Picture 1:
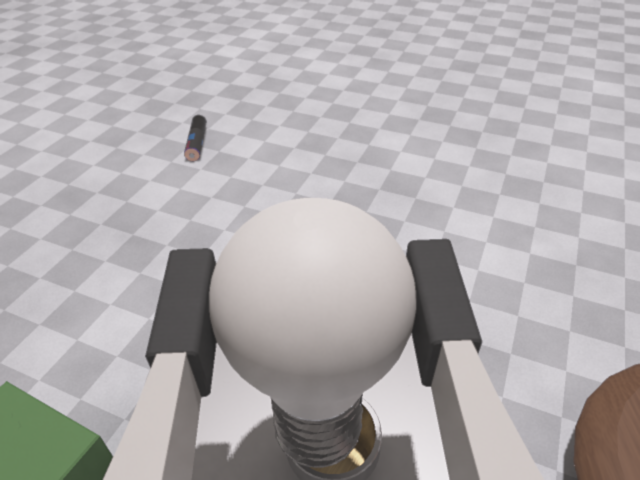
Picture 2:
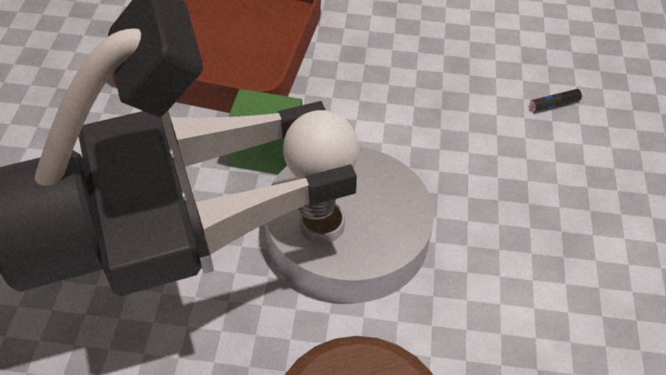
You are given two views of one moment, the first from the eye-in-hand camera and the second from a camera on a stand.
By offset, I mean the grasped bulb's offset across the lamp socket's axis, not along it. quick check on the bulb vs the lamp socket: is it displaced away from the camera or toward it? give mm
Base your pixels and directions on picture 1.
toward the camera, 3.3 mm

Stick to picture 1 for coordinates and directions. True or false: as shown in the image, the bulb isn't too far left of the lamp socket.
False

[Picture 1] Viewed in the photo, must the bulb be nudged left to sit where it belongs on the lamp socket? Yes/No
No

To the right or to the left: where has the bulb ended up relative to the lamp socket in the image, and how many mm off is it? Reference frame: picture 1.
To the left, 4.5 mm

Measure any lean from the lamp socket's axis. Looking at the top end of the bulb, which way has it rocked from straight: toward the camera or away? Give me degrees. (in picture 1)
Away from the camera, 3°
